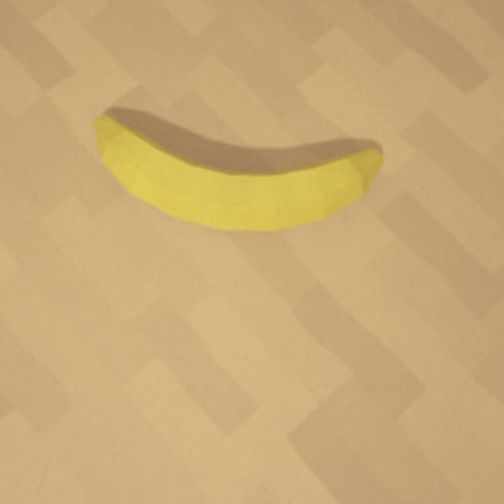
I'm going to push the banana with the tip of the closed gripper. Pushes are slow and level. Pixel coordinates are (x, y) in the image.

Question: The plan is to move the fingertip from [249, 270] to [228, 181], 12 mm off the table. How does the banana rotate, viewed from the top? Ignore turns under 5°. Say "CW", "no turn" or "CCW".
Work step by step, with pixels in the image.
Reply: In the image, it goes mostly up.
The center of mass is at [230, 183].
The push's line passes through the center of mass.
Pushing up, through the center of mass, slides it with almost no turn.
Answer: no turn
